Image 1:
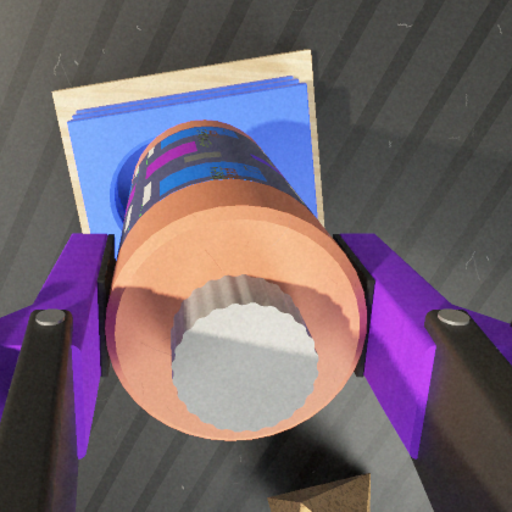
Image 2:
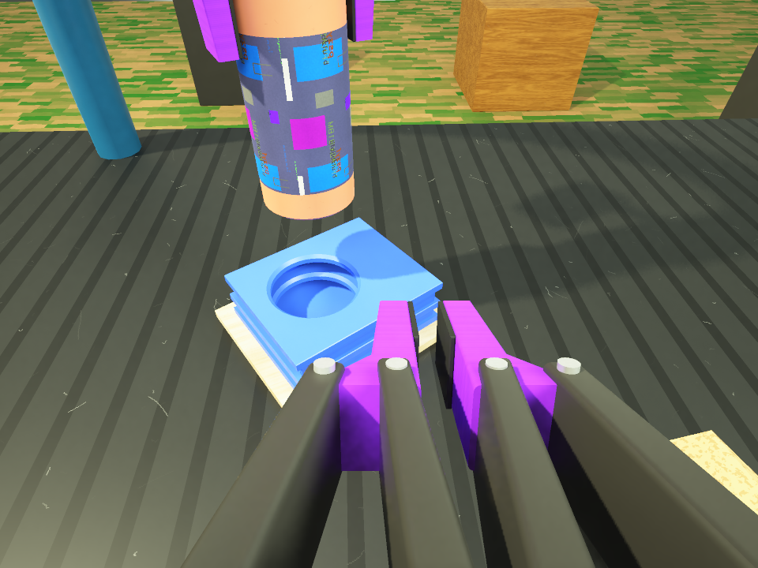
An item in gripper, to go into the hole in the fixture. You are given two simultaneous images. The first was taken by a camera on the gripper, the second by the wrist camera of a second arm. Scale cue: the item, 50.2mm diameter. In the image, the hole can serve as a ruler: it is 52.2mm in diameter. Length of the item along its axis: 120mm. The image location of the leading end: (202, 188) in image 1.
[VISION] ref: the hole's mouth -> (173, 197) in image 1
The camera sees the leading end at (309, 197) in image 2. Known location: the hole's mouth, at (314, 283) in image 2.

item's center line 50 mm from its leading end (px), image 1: (213, 234)
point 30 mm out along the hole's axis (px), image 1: (174, 219)
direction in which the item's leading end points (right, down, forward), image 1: [0.00, -0.30, 0.95]
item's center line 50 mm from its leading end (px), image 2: (299, 107)
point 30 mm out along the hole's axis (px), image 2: (309, 244)
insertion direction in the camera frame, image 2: [-0.01, 0.72, 0.69]
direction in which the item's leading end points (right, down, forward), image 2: [0.00, 0.74, 0.68]
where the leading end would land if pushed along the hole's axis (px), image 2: (317, 262)
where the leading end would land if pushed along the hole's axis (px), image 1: (195, 158)

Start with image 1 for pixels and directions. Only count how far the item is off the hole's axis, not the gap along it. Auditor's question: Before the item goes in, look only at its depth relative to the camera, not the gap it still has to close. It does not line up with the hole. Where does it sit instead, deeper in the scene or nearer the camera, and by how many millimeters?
Nearer the camera, 16.3 mm

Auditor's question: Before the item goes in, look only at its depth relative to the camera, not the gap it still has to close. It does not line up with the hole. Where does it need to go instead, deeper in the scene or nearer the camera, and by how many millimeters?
Deeper in the scene, 16.3 mm

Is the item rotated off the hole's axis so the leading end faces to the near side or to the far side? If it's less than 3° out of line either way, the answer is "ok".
ok
